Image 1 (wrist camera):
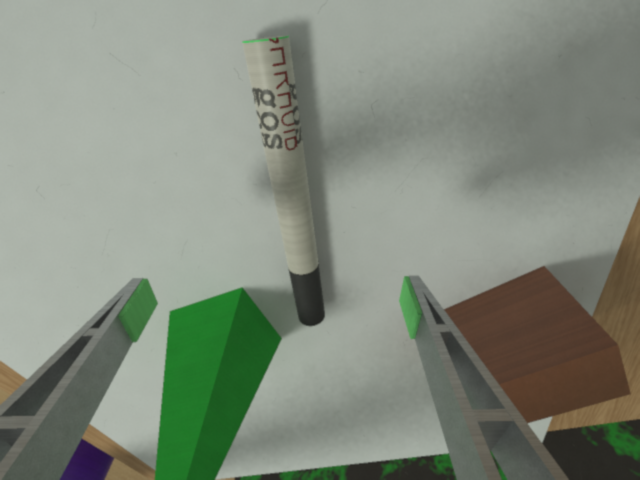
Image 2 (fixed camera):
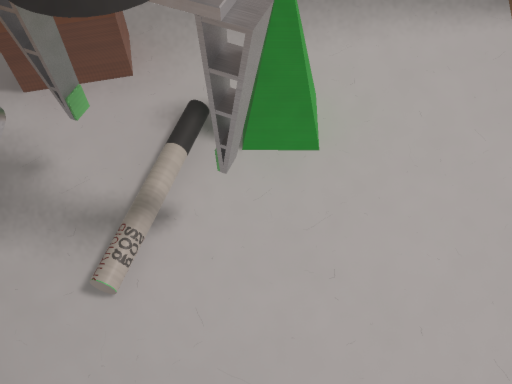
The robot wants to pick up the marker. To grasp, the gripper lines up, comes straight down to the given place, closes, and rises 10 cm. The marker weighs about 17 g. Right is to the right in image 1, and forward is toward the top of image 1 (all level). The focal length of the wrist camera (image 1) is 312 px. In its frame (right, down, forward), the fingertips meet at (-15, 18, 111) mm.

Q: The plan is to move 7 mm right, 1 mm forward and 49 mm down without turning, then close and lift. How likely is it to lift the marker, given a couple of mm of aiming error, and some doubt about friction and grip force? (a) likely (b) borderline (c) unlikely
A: a
